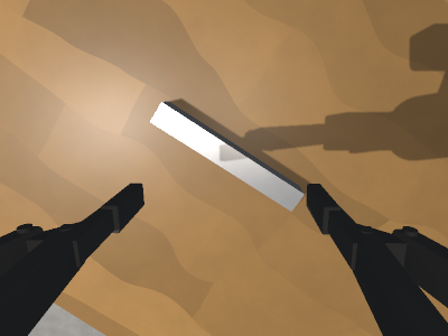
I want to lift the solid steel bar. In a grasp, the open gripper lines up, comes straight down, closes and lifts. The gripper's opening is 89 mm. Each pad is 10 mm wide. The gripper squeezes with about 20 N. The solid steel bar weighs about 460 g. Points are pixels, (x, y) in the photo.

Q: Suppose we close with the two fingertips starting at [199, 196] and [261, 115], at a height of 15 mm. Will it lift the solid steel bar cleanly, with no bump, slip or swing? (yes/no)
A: yes
